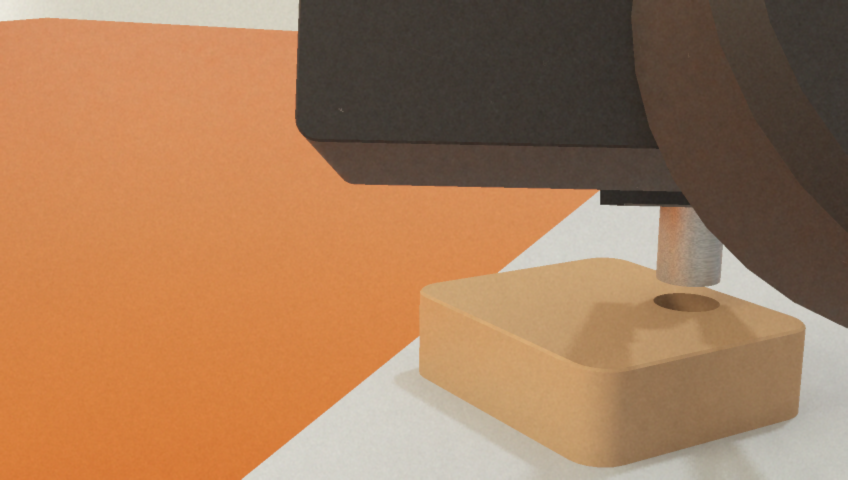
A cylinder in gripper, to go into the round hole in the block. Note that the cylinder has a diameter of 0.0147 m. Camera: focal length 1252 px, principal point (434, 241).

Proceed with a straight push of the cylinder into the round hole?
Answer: Yes. It's lined up and straight, so guide it straight in.
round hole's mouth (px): (686, 302)
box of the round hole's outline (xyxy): [653, 293, 719, 311]
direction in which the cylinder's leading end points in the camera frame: [-0.01, 0.97, 0.24]
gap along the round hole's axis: 6 mm
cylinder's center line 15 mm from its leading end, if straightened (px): (692, 214)
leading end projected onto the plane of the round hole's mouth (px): (686, 302)
